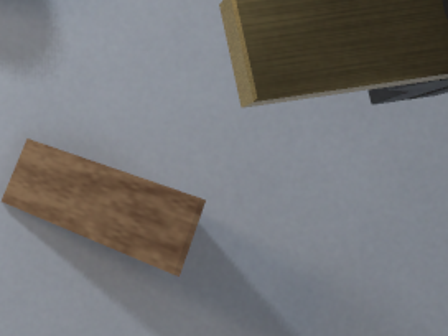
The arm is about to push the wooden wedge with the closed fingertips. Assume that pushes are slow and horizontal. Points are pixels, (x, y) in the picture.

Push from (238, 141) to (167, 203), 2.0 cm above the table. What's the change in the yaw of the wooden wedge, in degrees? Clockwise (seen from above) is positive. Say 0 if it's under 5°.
18
